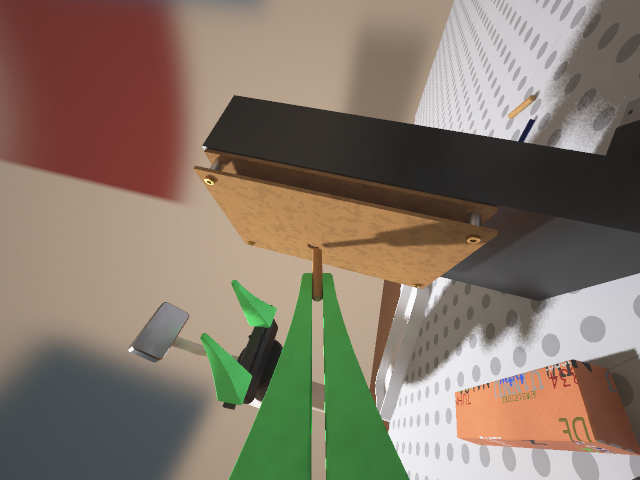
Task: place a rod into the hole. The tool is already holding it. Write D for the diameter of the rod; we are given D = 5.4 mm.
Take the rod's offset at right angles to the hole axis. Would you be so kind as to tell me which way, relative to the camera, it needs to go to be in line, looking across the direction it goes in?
Away from the camera
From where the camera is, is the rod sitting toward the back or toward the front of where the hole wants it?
front
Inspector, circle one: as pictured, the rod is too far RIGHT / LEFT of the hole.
Right
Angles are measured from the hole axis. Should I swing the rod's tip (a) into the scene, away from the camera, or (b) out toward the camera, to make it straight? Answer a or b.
b
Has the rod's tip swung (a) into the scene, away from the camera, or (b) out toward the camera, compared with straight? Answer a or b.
a
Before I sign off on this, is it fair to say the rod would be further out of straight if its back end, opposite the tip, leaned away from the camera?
No
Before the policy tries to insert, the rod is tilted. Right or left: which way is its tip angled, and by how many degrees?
Left, 14 degrees
